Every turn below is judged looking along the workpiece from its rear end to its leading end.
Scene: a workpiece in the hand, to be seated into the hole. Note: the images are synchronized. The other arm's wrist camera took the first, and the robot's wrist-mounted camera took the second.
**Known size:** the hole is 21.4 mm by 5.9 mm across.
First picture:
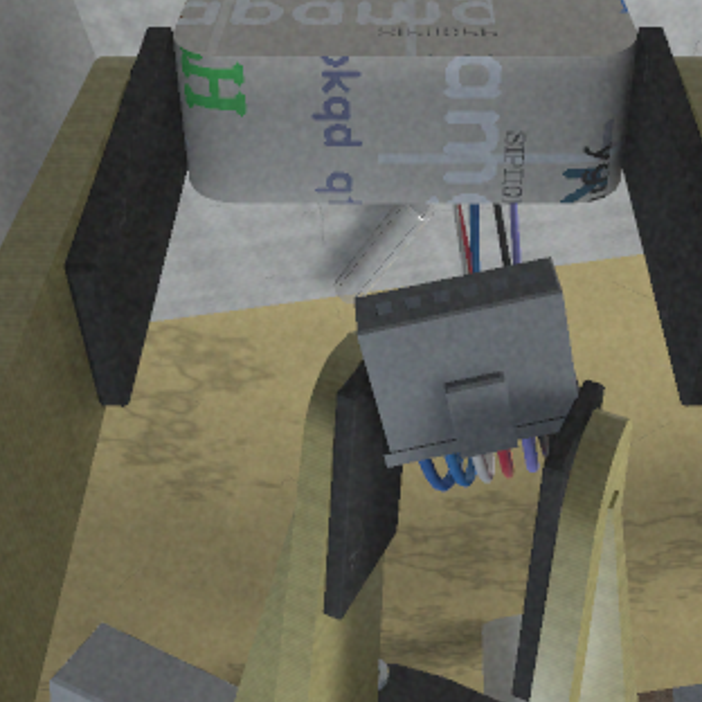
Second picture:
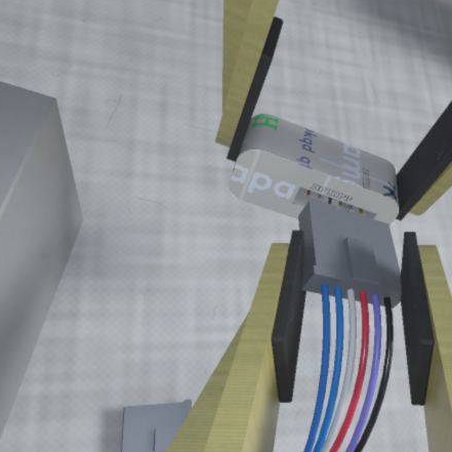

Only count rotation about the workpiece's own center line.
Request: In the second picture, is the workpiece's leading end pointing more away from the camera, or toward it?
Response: away
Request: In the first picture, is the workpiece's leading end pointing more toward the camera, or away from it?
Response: toward
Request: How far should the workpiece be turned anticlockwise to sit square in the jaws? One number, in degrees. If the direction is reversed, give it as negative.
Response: 30
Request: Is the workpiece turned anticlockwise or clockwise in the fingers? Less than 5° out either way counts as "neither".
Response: clockwise
